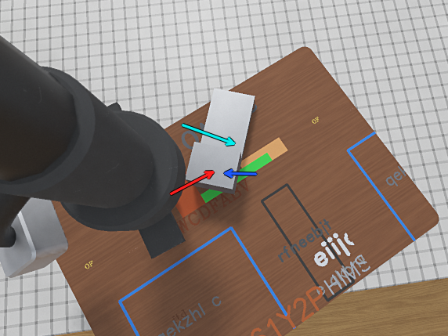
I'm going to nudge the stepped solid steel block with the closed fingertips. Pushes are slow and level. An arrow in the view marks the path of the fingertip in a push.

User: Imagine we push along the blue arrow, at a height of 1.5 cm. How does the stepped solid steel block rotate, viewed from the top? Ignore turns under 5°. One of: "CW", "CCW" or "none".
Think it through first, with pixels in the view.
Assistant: The push goes from [255, 174] to [225, 173].
In the view, it goes mostly left.
The center of mass is at [220, 150].
The push's line passes below the center of mass.
Pushing left, below the center of mass, turns it clockwise.
Answer: CW
